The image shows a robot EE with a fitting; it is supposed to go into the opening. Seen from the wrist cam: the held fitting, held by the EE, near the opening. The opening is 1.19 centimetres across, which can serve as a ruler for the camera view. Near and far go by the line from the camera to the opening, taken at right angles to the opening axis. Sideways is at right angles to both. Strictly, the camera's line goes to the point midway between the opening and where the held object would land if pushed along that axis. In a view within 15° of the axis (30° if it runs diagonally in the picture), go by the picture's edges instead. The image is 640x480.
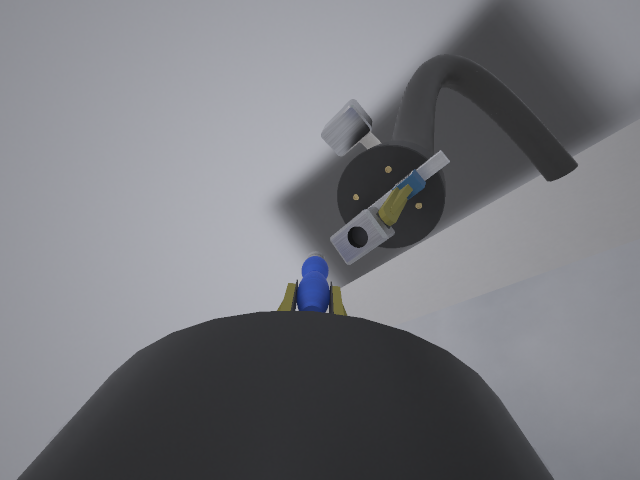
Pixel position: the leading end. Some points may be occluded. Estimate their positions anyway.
(315, 259)
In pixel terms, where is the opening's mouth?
(357, 237)
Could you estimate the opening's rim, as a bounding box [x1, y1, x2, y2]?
[347, 226, 368, 247]
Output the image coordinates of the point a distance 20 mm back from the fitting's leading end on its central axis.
(314, 275)
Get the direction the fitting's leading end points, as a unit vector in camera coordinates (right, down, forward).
[0.02, -0.37, 0.93]
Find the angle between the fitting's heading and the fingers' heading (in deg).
0
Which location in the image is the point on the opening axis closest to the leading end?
(355, 238)
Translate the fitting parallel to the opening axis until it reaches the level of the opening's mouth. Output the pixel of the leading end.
(318, 257)
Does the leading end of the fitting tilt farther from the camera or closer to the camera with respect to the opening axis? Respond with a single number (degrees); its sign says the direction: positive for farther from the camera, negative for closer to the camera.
22
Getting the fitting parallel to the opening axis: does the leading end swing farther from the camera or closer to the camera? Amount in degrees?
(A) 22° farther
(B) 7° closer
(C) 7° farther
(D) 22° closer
D
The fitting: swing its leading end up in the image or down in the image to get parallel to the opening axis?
down
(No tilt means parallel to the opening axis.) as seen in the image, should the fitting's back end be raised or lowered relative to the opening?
it should be raised.
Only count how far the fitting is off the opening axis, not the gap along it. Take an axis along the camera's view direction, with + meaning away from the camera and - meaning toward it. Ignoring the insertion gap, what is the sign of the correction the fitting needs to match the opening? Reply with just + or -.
-
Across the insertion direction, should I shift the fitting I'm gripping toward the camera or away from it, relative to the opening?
I should shift it toward the camera.
